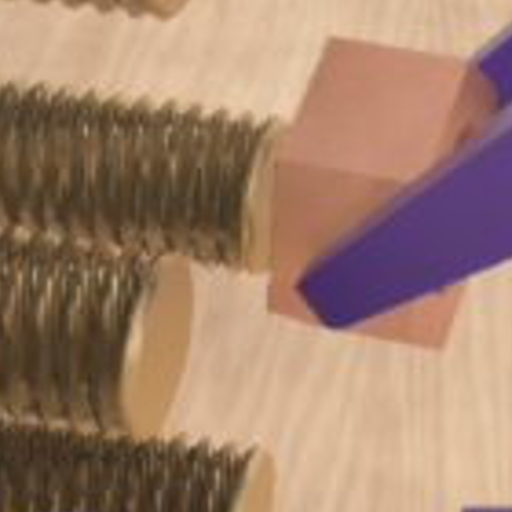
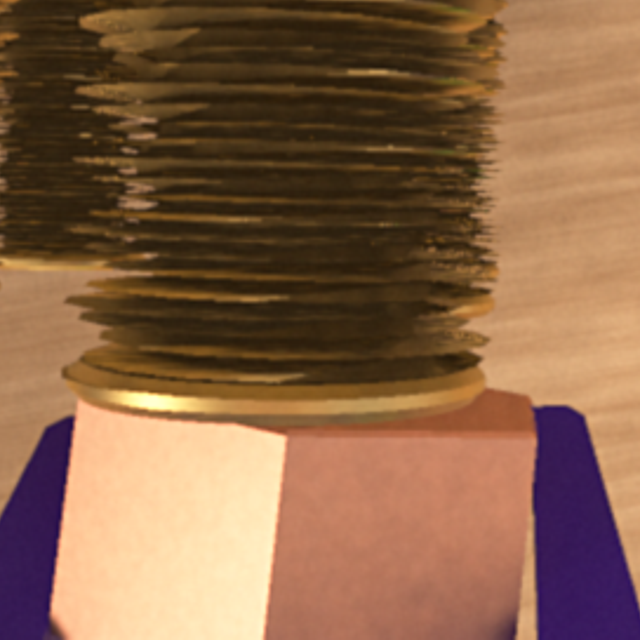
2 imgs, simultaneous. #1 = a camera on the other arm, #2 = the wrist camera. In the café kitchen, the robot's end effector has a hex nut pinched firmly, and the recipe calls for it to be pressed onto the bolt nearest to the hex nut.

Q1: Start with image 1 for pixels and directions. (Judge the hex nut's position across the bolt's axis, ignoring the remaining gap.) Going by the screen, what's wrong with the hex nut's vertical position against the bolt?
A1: It's high
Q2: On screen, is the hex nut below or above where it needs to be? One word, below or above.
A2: above
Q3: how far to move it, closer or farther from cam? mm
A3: farther, 3.6 mm
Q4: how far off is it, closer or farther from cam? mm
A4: closer, 3.6 mm
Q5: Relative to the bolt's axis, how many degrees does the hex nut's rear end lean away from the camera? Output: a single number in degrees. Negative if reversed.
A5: -4.1
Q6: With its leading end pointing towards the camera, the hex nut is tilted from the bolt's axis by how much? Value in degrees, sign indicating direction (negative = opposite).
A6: -4.1
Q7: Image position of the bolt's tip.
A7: (275, 197)
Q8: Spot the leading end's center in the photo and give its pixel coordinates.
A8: (317, 183)
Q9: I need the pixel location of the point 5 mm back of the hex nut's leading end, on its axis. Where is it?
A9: (368, 192)
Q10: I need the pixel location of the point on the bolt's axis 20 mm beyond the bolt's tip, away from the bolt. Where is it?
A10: (479, 230)
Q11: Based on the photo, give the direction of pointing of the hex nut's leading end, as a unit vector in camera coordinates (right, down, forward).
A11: [-0.97, -0.16, 0.19]
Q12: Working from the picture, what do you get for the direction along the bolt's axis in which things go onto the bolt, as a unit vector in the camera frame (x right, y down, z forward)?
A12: [-0.98, -0.14, 0.12]
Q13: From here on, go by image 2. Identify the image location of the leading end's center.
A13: (325, 389)
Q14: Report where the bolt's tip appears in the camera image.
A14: (374, 310)
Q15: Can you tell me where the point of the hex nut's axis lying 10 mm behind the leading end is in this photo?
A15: (306, 557)
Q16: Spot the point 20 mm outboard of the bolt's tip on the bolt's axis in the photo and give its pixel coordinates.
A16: (363, 633)
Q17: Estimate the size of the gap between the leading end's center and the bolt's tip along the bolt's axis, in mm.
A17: 4.6
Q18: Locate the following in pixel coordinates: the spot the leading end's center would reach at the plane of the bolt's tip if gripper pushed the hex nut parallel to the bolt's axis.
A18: (328, 313)
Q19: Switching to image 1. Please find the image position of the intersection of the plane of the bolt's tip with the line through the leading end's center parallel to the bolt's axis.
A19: (270, 175)
